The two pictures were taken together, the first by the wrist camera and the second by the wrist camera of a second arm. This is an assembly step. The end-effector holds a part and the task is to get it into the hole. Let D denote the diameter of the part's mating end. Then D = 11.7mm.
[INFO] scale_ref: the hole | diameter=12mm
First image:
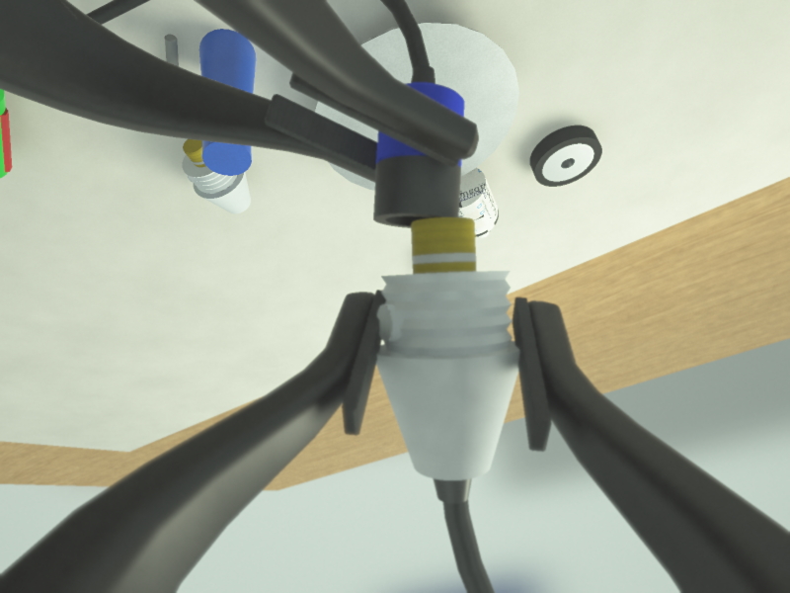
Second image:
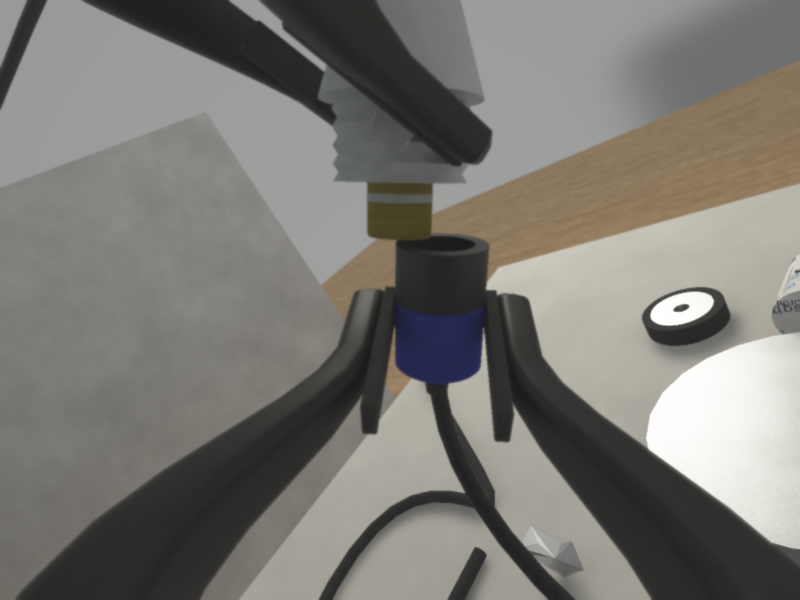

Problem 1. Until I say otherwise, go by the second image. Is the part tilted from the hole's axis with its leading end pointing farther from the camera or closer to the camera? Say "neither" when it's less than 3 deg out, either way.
closer
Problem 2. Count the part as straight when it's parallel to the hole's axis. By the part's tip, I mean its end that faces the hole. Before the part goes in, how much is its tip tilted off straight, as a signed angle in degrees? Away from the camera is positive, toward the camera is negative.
-6°
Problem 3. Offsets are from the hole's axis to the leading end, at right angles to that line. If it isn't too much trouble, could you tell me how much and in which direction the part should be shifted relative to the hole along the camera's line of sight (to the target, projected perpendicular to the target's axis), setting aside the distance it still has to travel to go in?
2 mm toward the camera
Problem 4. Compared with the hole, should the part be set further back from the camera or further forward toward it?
Further forward
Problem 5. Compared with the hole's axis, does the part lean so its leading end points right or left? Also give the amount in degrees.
0 deg
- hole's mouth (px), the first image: (415, 221)
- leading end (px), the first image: (442, 221)
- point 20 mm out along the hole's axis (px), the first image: (410, 323)
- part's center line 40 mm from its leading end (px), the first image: (450, 437)
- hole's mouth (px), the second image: (442, 243)
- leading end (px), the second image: (399, 236)
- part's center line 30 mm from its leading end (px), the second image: (402, 55)
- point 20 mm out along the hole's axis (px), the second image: (446, 123)
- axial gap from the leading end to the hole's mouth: 1 mm
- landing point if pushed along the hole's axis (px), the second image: (399, 240)
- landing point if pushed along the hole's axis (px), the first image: (442, 217)
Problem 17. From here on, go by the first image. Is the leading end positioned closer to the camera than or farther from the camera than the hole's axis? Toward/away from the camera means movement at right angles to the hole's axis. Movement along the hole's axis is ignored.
closer
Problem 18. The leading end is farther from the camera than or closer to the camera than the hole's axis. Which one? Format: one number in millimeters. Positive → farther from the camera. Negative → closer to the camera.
-6
